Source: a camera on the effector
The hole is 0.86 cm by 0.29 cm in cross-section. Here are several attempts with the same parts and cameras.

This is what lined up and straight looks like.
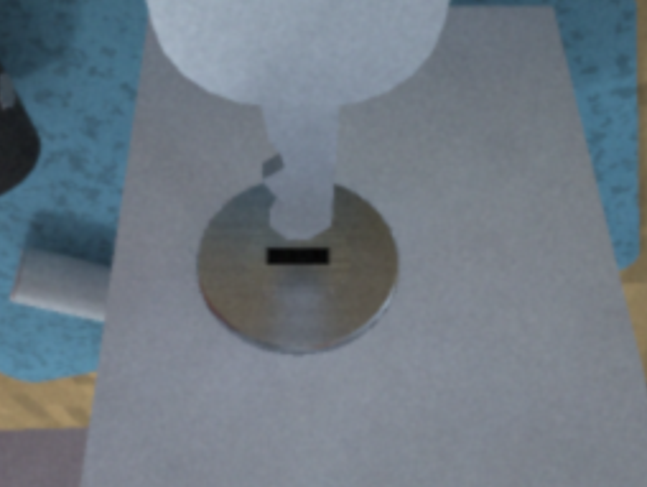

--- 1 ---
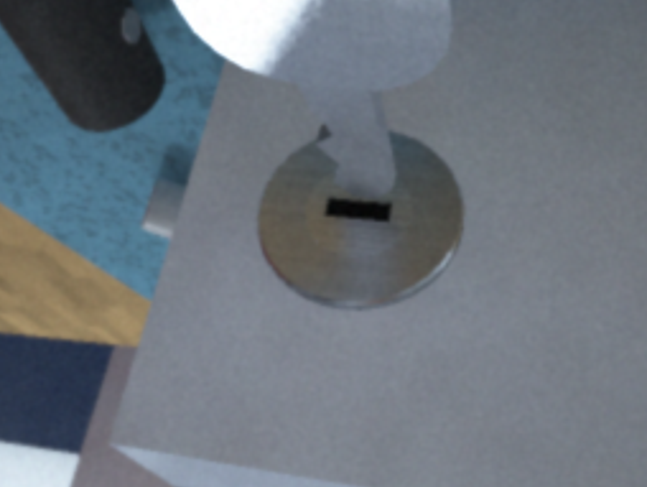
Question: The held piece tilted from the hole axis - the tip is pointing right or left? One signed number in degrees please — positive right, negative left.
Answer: 5.1
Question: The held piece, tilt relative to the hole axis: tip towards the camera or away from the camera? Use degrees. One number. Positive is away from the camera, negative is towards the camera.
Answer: 4.7
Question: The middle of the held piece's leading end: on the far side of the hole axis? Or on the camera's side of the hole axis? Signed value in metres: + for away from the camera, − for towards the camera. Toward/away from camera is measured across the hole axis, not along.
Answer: 0.0014
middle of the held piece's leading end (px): (365, 189)
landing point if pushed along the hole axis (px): (366, 200)
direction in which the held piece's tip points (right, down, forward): [0.22, 0.33, 0.92]

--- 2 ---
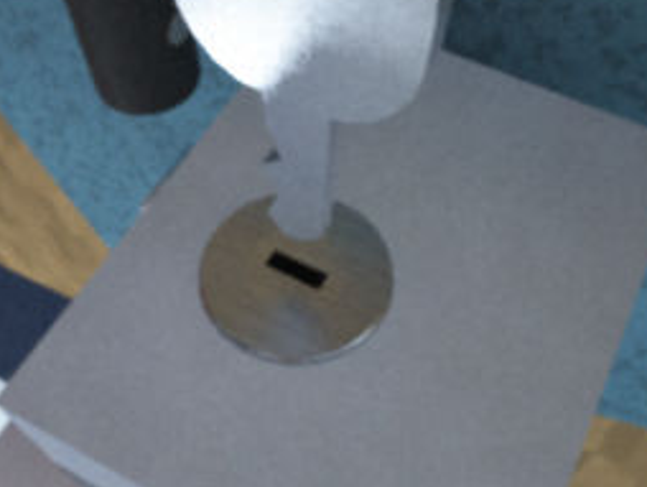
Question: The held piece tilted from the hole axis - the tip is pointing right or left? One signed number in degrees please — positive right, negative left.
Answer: -0.1
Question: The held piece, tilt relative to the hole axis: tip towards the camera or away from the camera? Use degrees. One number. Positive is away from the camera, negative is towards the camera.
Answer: 0.0
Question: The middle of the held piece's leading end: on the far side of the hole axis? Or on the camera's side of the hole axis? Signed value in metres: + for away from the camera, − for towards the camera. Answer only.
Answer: 0.0000
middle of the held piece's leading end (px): (296, 230)
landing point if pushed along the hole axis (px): (295, 270)
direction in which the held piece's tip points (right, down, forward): [-0.01, 0.47, 0.88]

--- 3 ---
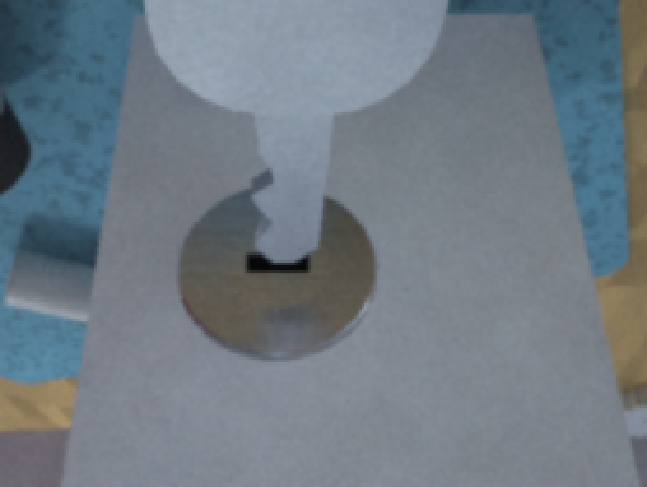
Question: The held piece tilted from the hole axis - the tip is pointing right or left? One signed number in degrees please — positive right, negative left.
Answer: -3.0
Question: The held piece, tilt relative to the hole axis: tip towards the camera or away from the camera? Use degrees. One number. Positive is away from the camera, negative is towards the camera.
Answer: -5.2
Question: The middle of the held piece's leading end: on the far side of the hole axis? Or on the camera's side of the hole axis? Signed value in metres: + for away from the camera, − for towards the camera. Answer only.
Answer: -0.0037
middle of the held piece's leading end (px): (283, 254)
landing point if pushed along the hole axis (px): (284, 286)
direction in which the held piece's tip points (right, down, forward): [-0.05, 0.55, 0.83]

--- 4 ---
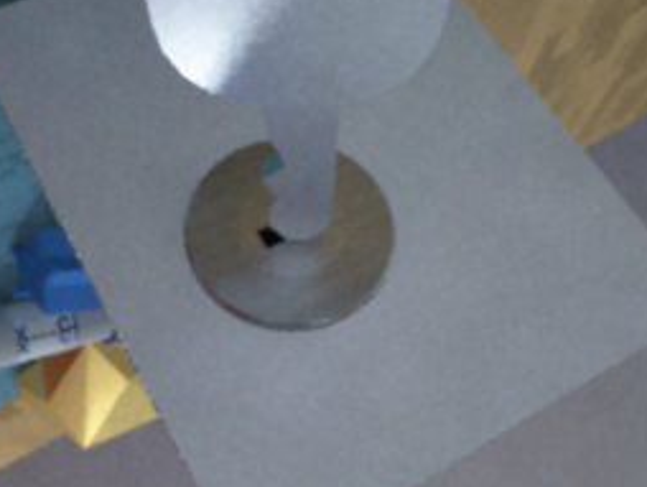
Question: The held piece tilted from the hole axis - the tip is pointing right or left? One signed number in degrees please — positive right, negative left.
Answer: 4.7
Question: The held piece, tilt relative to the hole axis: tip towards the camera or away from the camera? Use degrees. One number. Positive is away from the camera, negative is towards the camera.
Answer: -6.3
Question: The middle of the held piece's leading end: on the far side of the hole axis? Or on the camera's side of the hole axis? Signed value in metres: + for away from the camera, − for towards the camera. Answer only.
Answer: -0.0010
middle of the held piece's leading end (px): (298, 231)
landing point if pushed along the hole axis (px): (297, 234)
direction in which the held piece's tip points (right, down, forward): [0.00, 0.47, 0.88]

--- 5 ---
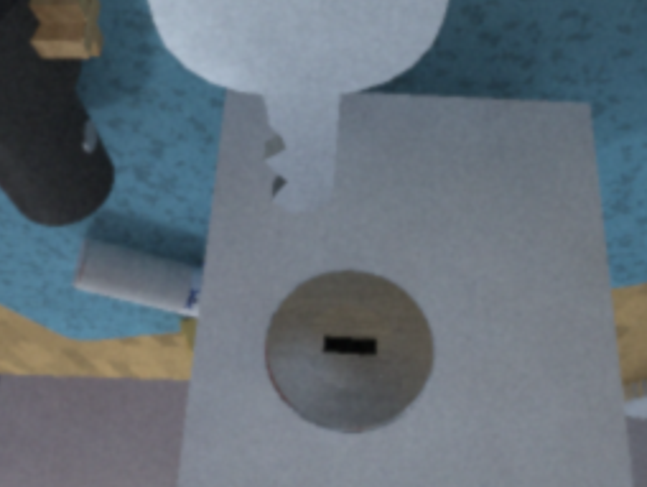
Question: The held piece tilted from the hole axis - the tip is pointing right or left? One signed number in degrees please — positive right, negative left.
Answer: 0.0
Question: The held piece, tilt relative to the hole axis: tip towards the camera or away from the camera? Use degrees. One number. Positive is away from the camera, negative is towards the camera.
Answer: 0.0
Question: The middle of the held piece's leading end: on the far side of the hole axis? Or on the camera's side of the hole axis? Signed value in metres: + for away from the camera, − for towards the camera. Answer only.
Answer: 0.0089
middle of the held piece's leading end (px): (299, 204)
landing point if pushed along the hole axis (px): (300, 290)
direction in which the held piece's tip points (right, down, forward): [0.01, 0.38, 0.93]

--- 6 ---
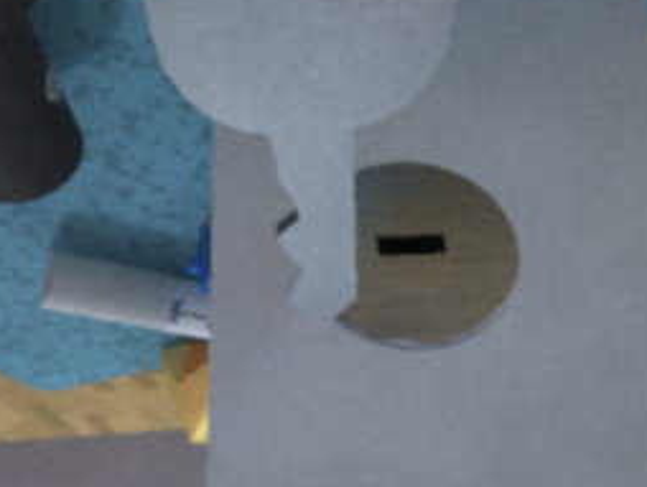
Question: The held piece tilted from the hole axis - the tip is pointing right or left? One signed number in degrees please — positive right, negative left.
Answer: 7.5
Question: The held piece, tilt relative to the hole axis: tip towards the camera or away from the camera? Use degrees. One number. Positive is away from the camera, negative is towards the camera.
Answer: -18.5
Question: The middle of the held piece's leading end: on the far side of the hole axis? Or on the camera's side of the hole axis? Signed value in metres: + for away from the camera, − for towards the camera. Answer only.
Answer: -0.0130
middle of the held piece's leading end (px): (320, 313)
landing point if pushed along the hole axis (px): (320, 323)
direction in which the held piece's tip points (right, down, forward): [0.07, 0.74, 0.67]
